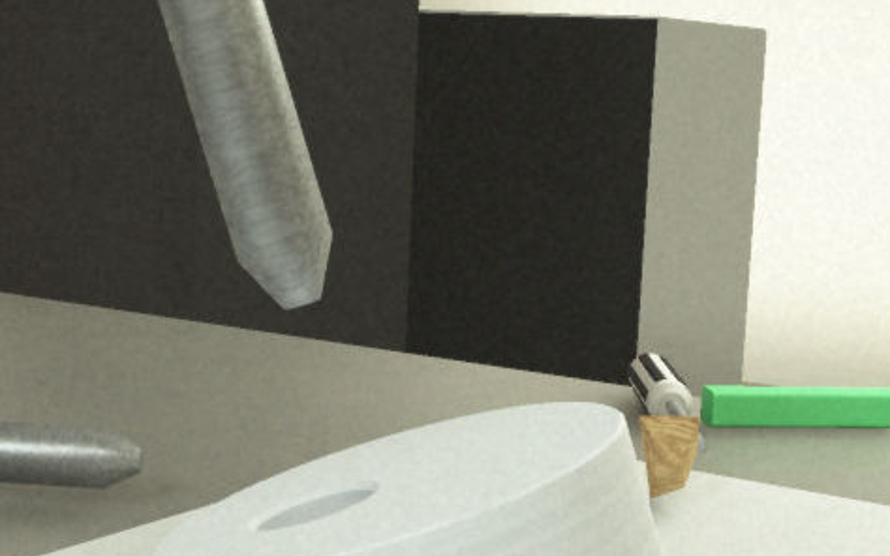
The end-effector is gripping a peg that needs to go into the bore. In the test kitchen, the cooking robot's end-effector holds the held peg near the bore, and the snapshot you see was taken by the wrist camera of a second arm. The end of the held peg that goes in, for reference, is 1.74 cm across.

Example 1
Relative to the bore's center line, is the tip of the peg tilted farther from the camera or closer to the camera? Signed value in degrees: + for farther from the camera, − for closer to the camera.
-1

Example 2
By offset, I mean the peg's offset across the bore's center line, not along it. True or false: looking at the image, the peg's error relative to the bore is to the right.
True

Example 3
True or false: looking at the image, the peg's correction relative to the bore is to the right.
False

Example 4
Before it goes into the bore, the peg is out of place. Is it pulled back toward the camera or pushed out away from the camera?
Pushed out

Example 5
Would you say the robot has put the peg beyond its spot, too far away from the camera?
Yes
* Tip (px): [302, 304]
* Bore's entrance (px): [313, 505]
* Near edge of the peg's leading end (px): [302, 305]
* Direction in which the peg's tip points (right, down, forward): [0.28, 0.95, 0.11]
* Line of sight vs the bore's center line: 78°
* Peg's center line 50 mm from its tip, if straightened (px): [218, 29]
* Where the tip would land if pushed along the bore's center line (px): [356, 482]
